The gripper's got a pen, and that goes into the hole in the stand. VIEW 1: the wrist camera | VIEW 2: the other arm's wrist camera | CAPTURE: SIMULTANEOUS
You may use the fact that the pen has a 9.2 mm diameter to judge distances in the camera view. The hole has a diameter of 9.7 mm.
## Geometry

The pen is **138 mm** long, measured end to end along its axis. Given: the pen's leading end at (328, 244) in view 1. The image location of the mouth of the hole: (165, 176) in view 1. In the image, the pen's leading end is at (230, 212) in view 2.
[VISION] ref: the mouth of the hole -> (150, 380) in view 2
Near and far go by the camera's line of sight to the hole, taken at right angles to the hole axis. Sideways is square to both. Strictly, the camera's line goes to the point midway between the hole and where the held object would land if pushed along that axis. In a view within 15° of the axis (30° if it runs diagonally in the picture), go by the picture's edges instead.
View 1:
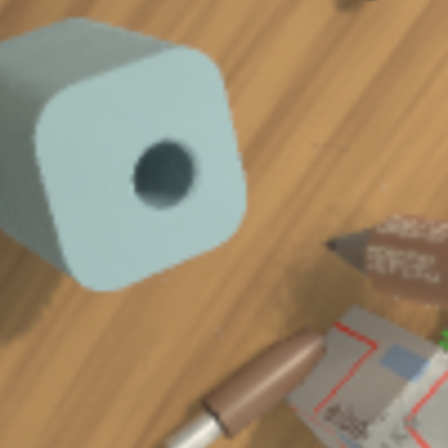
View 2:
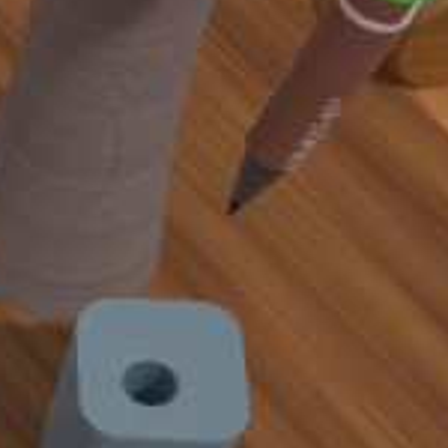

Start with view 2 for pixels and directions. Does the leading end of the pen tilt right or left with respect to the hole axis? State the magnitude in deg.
left, 8 degrees

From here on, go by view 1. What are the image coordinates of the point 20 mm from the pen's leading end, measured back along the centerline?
(419, 259)

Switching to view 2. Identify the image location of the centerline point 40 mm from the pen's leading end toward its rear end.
(365, 18)

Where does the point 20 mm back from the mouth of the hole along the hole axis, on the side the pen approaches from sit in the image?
(177, 319)

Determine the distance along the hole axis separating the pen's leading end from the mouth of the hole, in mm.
48 mm

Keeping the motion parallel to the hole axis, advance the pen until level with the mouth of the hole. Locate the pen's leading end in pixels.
(156, 380)

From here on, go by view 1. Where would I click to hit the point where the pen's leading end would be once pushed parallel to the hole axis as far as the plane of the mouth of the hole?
(163, 169)

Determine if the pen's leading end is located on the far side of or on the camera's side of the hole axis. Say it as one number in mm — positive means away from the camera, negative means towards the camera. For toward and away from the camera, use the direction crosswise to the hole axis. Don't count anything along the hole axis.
-1
